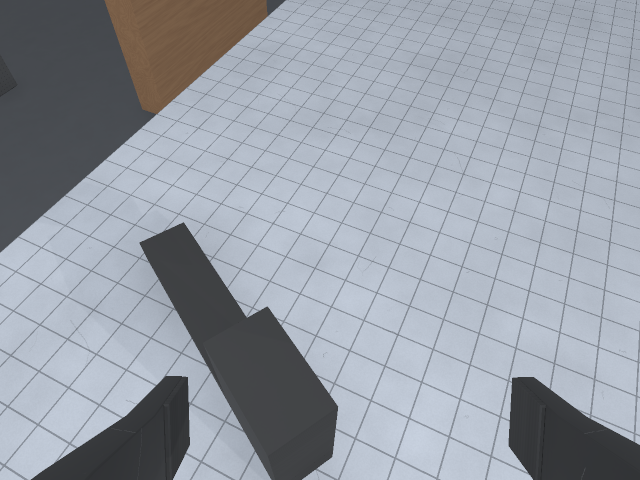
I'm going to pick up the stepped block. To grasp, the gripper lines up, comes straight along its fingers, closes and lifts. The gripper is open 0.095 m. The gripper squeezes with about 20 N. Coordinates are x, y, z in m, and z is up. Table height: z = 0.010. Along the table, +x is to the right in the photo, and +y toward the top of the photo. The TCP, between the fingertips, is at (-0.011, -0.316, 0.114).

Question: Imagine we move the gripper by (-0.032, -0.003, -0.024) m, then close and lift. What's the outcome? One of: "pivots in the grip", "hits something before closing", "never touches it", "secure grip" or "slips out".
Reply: never touches it

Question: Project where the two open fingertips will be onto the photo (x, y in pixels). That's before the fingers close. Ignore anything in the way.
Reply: (106, 442) and (391, 442)
